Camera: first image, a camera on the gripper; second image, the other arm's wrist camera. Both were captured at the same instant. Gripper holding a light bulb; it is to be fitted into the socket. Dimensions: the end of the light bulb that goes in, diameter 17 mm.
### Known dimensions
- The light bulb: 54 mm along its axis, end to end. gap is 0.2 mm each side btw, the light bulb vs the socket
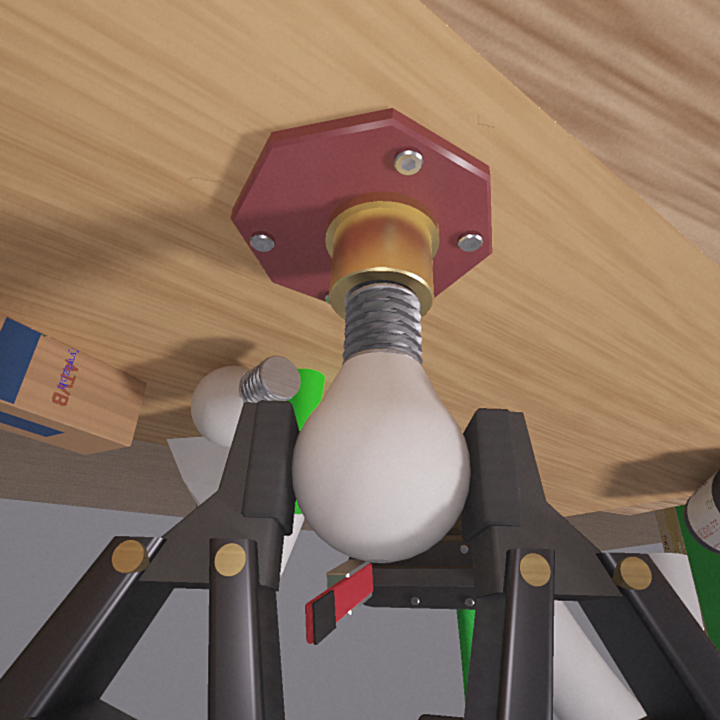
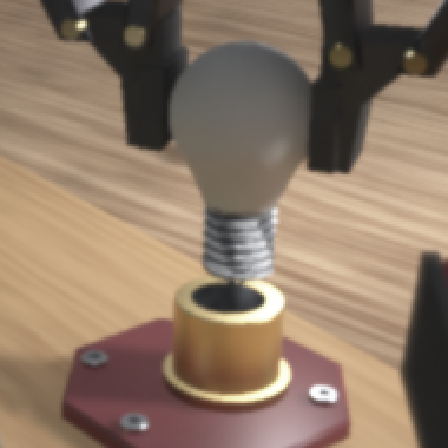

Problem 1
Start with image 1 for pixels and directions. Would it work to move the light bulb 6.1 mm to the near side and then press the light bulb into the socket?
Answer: Not yet. That move goes the wrong way. Shift the light bulb 6.1 mm to the far side. Then guide it straight in.
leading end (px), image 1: (383, 304)
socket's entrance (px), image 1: (381, 302)
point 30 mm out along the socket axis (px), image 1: (379, 420)
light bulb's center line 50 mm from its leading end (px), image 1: (379, 539)
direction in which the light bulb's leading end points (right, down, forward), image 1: [0.03, -0.88, 0.47]
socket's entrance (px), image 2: (228, 297)
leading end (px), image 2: (237, 268)
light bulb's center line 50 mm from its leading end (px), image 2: (246, 59)
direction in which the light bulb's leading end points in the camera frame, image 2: [0.00, 0.96, 0.27]
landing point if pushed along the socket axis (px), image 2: (236, 287)
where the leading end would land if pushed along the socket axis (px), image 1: (383, 286)
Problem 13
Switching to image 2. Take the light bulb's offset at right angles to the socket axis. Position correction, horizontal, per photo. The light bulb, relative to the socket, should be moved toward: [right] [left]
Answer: Left
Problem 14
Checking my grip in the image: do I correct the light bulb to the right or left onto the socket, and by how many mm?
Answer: Left, 1.7 mm
